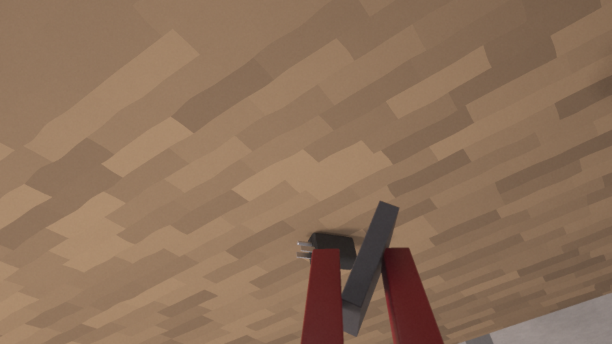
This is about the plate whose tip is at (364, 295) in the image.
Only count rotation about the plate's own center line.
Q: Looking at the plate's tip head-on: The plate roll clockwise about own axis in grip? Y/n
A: no
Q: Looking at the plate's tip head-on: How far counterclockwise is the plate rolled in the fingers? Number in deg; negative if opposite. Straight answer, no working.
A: 24.3
